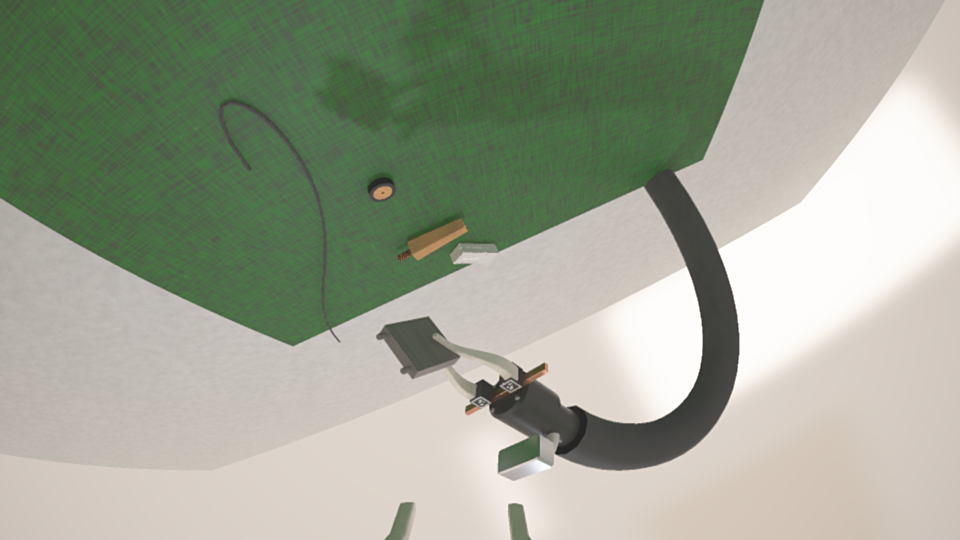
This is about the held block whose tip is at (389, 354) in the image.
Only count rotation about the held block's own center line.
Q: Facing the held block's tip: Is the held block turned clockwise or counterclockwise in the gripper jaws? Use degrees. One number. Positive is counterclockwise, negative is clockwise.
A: 13
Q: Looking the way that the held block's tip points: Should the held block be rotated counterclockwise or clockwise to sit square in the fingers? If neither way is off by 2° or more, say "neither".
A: counterclockwise
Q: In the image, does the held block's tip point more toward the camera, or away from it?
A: toward
